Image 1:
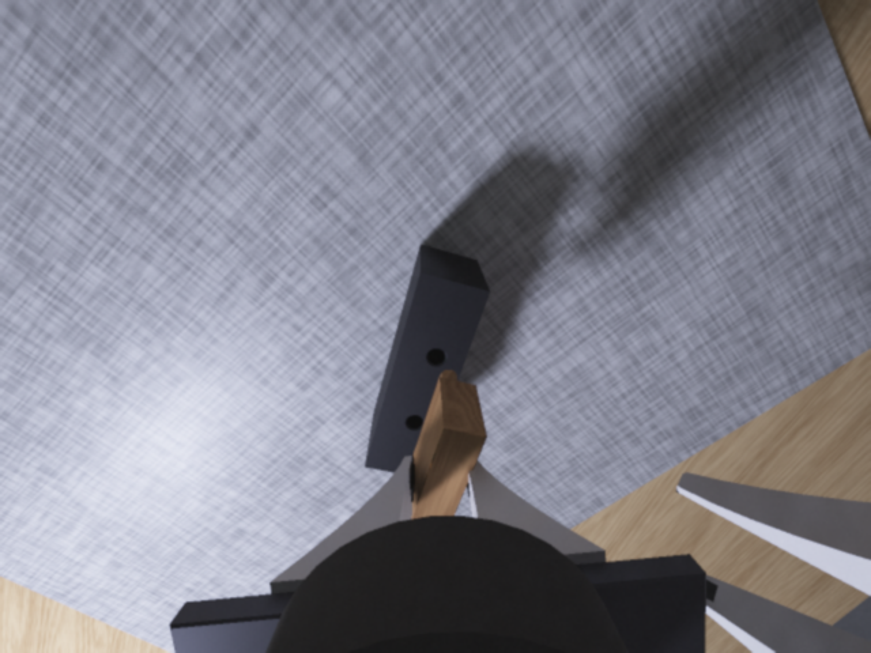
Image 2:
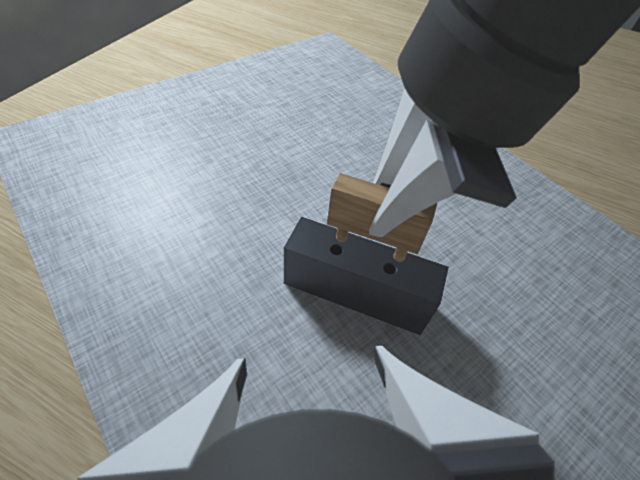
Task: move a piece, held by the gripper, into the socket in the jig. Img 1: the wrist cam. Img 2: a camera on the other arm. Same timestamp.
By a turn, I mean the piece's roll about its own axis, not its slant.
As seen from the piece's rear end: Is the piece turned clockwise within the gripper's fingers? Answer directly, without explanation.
yes
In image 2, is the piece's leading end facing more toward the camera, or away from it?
away
